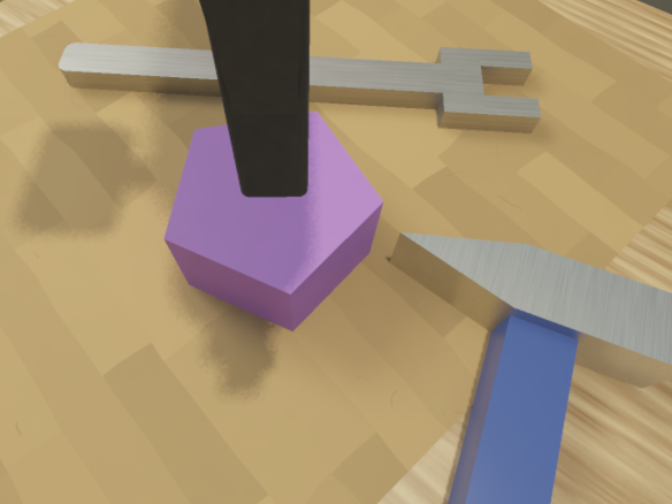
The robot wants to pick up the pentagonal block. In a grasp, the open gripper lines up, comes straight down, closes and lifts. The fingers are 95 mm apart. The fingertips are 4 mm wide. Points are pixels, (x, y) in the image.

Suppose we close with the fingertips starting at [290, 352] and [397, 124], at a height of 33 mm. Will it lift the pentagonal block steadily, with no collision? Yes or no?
No
